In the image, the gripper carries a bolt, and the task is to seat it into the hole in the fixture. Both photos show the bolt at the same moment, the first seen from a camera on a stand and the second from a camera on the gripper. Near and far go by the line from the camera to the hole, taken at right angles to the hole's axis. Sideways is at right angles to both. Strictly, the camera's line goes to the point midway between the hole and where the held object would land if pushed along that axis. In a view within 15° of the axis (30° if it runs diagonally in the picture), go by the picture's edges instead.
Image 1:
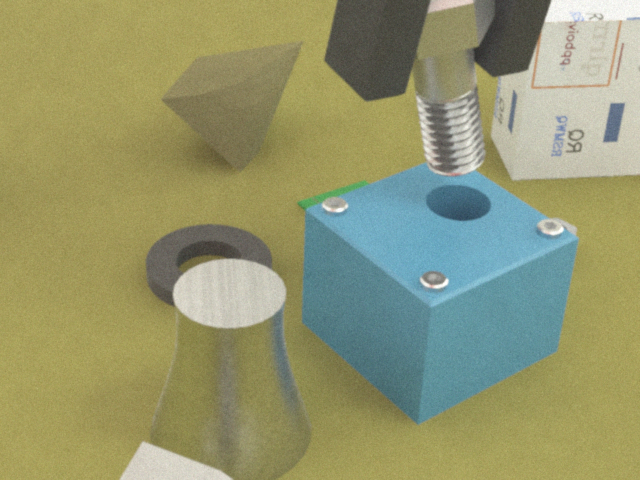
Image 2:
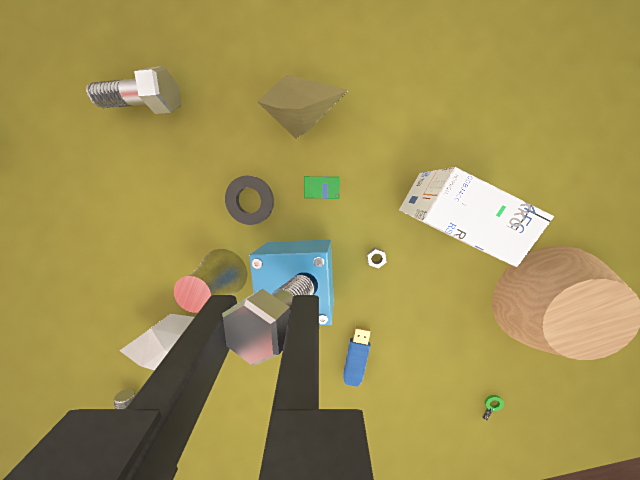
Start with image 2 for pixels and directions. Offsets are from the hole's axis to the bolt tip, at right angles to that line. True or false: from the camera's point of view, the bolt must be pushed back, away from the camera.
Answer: True
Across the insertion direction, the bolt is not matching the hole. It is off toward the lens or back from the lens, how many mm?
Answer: Toward the lens, 3 mm.
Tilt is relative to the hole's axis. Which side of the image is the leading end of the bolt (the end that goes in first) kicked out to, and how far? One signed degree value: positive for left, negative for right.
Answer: -13°
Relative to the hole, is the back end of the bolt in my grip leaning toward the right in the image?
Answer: No
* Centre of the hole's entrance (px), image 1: [458, 202]
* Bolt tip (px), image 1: [455, 159]
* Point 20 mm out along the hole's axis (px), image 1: [466, 137]
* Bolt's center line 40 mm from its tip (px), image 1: [438, 30]
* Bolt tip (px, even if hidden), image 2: [302, 287]
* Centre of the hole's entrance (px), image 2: [304, 285]
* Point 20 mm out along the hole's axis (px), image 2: [299, 298]
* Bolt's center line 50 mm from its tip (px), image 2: [253, 329]
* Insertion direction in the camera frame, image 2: [0.10, -0.21, 0.97]
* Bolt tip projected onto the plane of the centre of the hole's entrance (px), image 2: [305, 280]
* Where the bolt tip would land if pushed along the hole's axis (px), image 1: [451, 195]
